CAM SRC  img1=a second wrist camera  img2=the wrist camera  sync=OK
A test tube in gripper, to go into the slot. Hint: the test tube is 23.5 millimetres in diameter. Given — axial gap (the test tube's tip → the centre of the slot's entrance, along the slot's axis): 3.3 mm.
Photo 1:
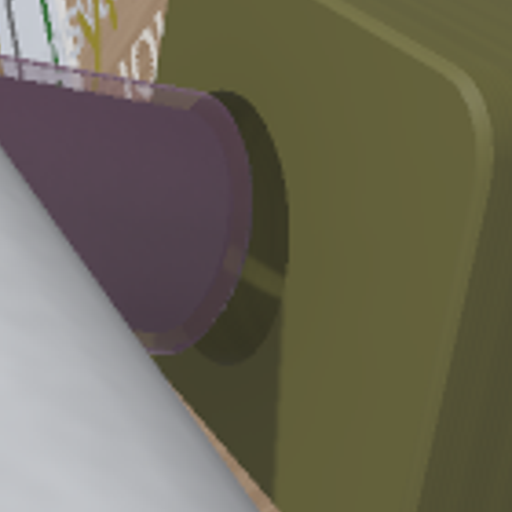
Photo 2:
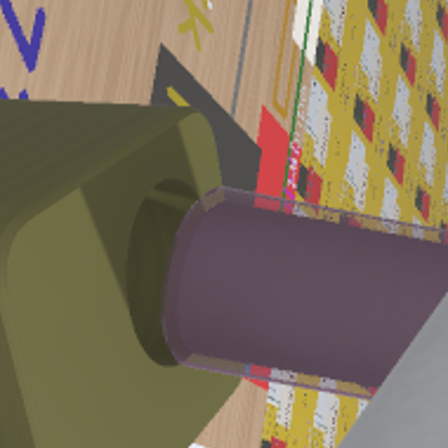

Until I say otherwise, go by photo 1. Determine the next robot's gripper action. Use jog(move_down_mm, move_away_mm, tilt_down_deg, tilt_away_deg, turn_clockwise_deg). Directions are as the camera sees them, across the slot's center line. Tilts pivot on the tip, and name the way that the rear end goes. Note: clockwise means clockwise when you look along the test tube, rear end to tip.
jog(0.1, 0.1, 8, 5, 0)
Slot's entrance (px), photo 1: (220, 226)
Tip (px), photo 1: (184, 223)
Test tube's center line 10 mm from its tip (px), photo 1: (76, 204)
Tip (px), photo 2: (199, 275)
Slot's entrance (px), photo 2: (174, 273)
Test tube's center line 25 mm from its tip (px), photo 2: (394, 312)
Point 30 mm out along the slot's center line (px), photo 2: (409, 282)
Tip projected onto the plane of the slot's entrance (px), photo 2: (174, 274)
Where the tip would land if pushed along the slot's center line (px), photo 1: (220, 225)
